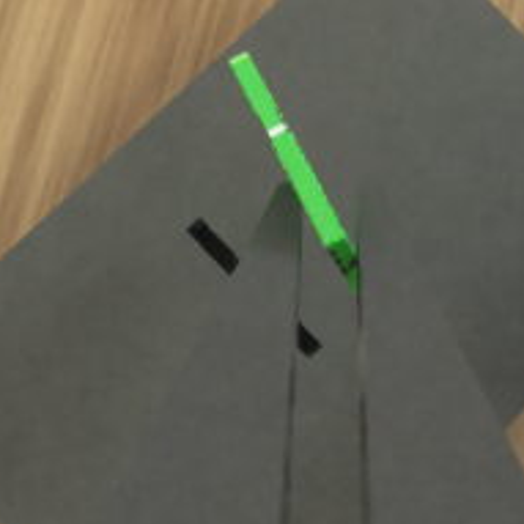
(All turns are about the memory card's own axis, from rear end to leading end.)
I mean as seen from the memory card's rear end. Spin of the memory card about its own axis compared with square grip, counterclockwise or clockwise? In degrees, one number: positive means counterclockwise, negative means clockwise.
27
